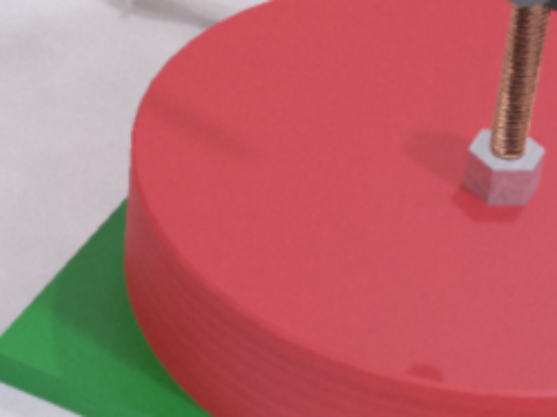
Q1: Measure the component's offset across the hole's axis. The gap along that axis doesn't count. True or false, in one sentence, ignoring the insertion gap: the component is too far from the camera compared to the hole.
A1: False, it is not too far from the camera.

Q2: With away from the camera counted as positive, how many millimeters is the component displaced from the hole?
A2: -30.1 mm
